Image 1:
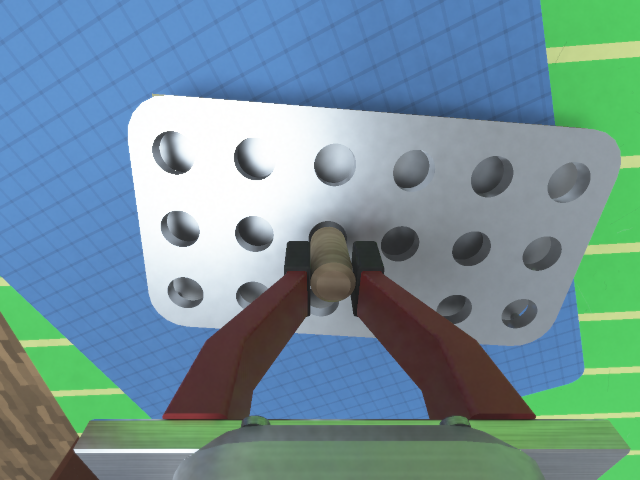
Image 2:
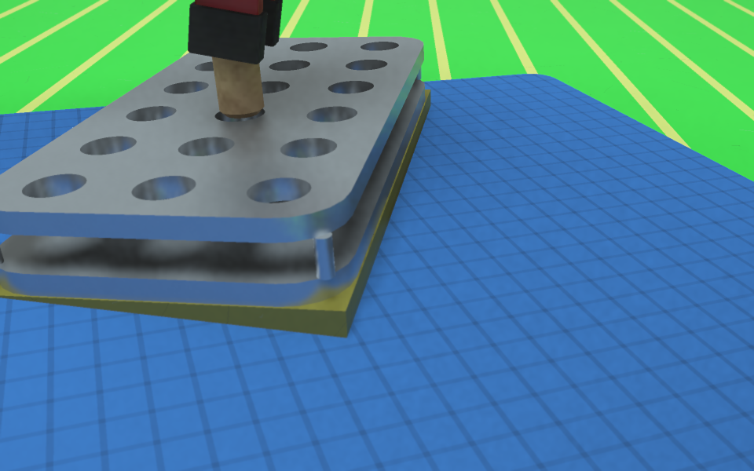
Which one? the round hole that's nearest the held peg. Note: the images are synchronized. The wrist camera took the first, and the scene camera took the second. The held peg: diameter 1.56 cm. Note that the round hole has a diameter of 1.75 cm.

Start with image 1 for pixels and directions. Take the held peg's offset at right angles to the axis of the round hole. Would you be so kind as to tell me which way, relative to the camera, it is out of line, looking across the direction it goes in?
Away from the camera
